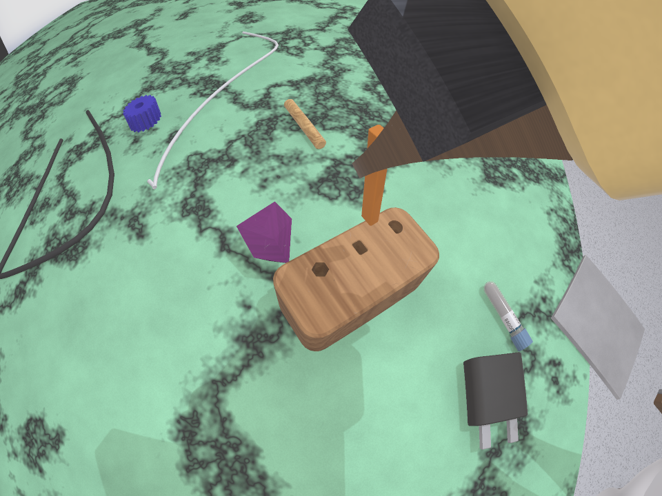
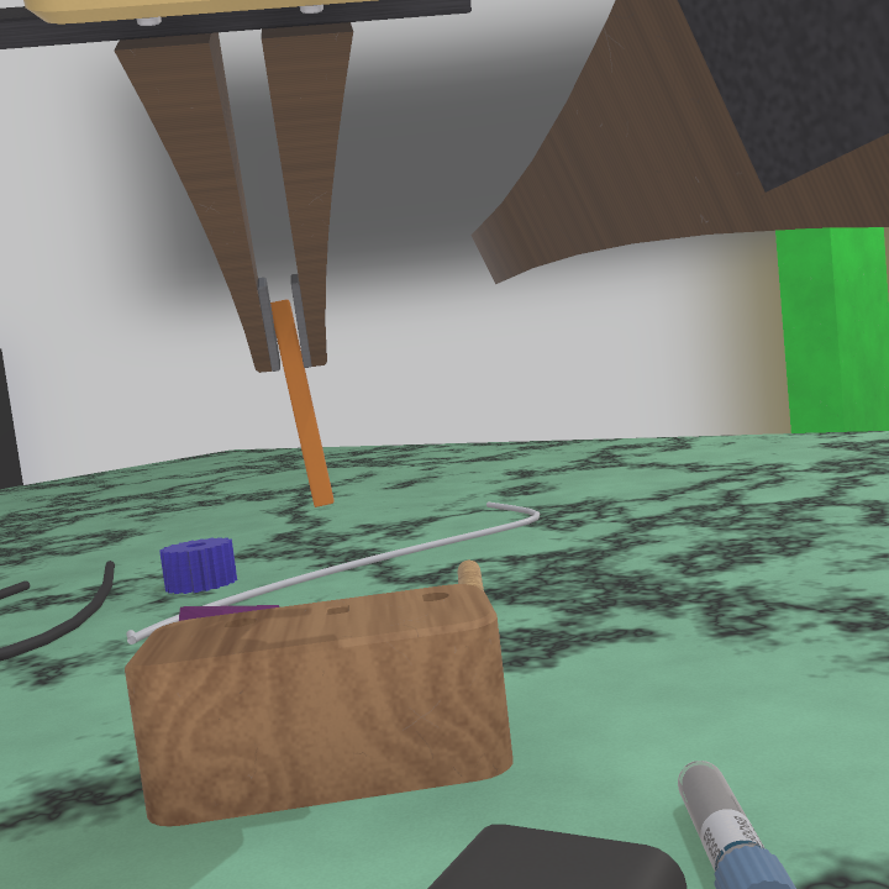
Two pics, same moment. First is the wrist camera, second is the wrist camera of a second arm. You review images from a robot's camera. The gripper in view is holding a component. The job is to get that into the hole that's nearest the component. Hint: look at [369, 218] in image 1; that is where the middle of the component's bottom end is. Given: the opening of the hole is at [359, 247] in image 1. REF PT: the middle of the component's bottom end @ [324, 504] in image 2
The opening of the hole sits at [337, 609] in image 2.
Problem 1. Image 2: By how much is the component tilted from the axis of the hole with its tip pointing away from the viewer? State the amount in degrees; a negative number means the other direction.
-2
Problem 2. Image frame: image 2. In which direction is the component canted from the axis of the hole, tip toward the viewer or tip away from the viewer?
toward
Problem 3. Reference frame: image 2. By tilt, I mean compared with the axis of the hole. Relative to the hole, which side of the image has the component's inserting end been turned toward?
Right
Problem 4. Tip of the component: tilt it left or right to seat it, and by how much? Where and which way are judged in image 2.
Left by 5°
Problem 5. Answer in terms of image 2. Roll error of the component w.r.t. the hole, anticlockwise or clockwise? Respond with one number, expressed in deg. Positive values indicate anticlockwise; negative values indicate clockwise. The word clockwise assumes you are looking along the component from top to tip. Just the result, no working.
1
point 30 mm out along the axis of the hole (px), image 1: [368, 218]
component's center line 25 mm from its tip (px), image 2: [305, 417]
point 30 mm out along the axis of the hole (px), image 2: [324, 506]
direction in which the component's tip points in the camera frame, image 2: [0.21, 0.98, 0.08]
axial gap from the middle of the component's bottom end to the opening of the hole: 31 mm
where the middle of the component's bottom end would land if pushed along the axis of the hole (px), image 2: [338, 610]
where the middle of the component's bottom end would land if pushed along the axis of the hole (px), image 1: [361, 247]
